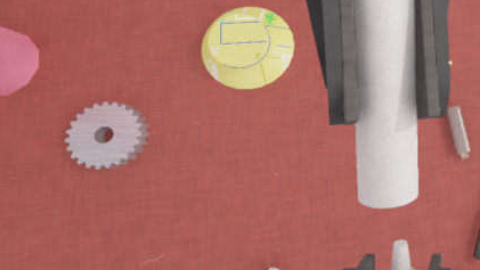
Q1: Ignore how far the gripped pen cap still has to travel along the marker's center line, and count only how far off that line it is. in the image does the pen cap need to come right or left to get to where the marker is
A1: right
